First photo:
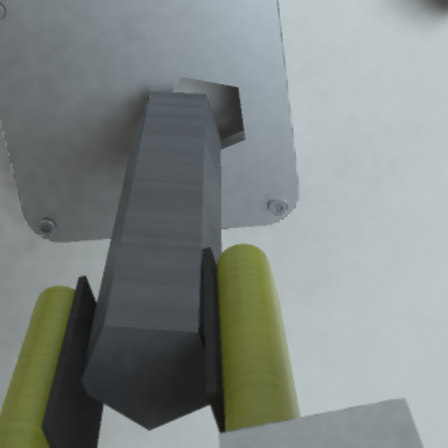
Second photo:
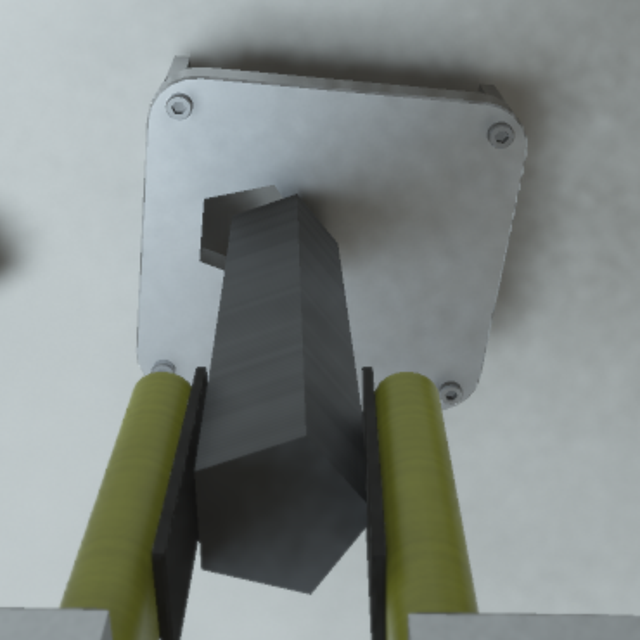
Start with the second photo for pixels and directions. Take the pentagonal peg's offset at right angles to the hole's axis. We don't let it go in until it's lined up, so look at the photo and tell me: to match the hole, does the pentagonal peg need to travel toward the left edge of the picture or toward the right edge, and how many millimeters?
Toward the left edge, 5.5 mm

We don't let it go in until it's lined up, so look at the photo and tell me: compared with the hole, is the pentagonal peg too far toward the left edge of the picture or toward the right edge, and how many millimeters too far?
Toward the right edge, 5.5 mm

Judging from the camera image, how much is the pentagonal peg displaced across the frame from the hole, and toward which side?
5.5 mm toward the right

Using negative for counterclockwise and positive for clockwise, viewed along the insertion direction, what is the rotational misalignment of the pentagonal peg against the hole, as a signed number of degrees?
-7°

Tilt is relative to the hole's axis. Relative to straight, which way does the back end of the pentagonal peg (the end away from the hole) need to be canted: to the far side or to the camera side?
Far side

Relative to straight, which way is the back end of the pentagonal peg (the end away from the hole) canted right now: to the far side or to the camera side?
Camera side

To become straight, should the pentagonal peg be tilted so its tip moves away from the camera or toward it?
It should be tilted so its tip moves toward the camera.
